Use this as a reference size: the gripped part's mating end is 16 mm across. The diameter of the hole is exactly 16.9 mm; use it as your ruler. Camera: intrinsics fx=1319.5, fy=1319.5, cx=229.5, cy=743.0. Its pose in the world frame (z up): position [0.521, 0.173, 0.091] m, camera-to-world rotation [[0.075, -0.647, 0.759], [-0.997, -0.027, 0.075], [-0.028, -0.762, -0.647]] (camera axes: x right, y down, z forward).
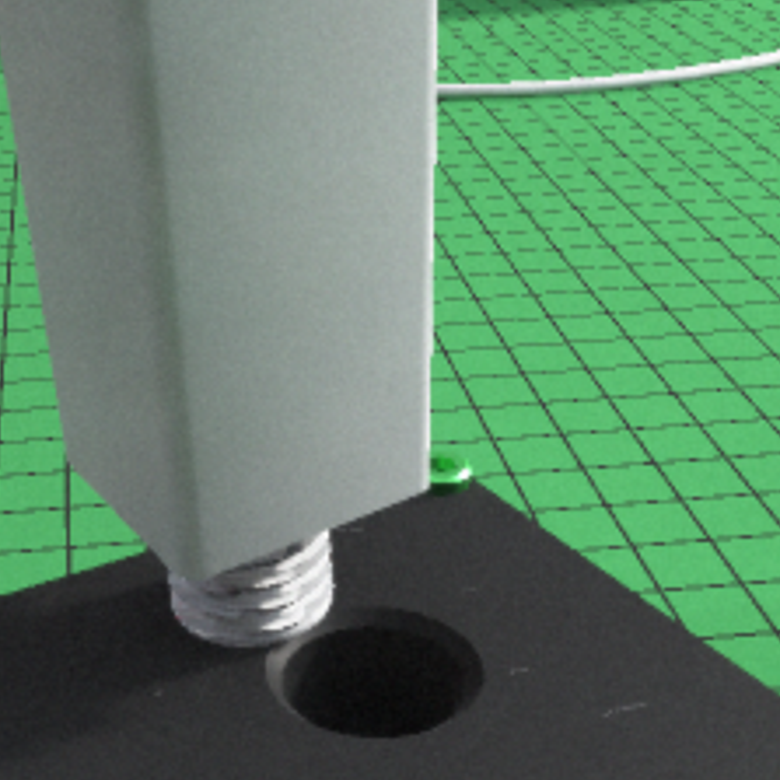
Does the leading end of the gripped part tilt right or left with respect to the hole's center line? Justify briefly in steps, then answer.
Leading end at (251, 599)
30 mm back along its center line: (229, 302)
If it were straight, that would be at (245, 293)
The difference has a component of 15.1 px left
At about 12.3 px/mm, that's 15.1 / 12.3 = 1.2 mm
Its top leans asin(1.2 / 30) = 2° that way, so its leading end points right
=> right
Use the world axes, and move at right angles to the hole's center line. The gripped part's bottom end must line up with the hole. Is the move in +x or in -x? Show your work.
Move right ≈ 11.5 mm, along [0.02, -1.00, 0.00]
Move away from the camera ≈ -9.9 mm, along [1.00, 0.02, 0.00]
x: 11.5 × 0.02 + -9.9 × 1.0 = -9.7 mm
=> -x
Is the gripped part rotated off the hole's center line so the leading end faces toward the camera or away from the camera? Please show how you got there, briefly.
Leading end at (251, 599)
30 mm back along its center line: (229, 302)
If it were straight, that would be at (245, 293)
The difference has a component of 8.2 px toward the camera
At about 4.85 px/mm, that's 8.2 / 4.85 = 1.7 mm
Its top leans asin(1.7 / 30) = 3° that way, so its leading end points away from the camera
=> away
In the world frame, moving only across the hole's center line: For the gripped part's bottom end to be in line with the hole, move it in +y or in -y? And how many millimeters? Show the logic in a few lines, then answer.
Move right ≈ 11.5 mm, along [0.02, -1.00, 0.00]
Move away from the camera ≈ -9.9 mm, along [1.00, 0.02, 0.00]
y: 11.5 × -1.0 + -9.9 × 0.02 = -11.7 mm
=> -y, 11.7 mm
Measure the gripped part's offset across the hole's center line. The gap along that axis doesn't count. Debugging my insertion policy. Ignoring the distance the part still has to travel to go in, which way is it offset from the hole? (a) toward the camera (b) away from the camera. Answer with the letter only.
b
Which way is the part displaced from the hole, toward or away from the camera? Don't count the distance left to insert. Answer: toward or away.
away
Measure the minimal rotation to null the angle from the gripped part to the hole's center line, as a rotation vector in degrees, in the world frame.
[2, 3, 0]
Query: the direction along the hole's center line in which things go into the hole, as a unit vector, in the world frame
[0.00, 0.00, -1.00]
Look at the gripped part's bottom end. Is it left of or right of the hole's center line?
left
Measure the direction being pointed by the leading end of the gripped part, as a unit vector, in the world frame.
[0.06, -0.04, -1.00]
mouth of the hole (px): (374, 668)
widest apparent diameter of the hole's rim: 187 px
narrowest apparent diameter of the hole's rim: 112 px
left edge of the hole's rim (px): (280, 667)
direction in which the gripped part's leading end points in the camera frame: [0.07, 0.72, 0.69]
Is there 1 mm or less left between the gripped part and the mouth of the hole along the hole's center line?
yes
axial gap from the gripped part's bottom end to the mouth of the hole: 0.7 mm
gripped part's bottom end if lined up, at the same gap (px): (374, 662)
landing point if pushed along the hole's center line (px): (252, 604)
